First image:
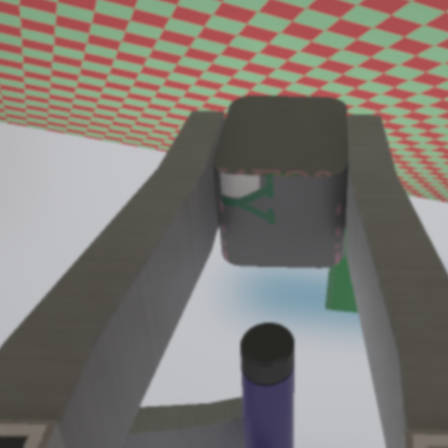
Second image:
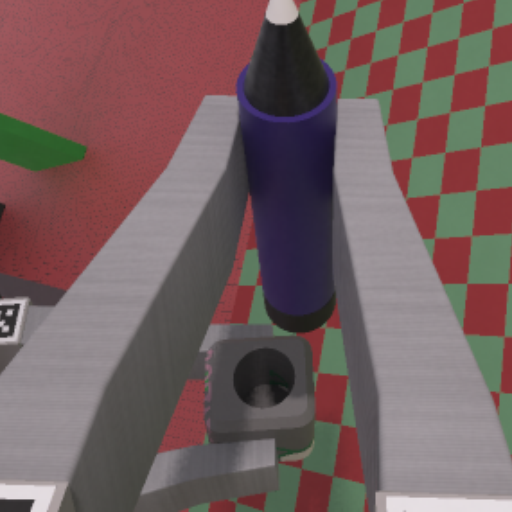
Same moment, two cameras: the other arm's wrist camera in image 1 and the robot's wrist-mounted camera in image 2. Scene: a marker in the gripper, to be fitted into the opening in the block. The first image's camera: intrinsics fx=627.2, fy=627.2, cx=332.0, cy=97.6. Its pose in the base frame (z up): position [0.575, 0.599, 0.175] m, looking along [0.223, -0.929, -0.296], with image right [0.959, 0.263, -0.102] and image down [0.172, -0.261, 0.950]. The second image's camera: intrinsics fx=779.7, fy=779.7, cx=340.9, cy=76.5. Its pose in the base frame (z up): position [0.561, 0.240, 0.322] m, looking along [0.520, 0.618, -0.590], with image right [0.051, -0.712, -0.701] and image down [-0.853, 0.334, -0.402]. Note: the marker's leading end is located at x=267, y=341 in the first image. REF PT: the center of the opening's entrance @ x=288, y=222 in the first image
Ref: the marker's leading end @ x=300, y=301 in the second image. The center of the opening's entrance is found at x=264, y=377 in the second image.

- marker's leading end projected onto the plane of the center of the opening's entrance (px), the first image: x=259, y=195
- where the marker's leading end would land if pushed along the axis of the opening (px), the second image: x=300, y=402
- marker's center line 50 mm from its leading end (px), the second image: x=292, y=180
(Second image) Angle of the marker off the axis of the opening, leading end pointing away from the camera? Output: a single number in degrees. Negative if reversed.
1
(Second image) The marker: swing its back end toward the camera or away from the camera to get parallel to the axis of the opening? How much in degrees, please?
away, 1°
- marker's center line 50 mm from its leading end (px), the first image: x=269, y=438
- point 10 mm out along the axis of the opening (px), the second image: x=263, y=362
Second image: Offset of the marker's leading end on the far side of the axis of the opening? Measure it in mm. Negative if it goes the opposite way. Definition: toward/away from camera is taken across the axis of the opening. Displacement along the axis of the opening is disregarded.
-8.7
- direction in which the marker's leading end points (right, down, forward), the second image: [-0.01, 0.70, 0.72]
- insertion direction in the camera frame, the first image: [0.02, -0.86, -0.50]
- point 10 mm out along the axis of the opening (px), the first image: x=289, y=250
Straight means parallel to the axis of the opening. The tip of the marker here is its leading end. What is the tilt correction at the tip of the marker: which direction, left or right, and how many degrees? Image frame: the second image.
Left, 2°
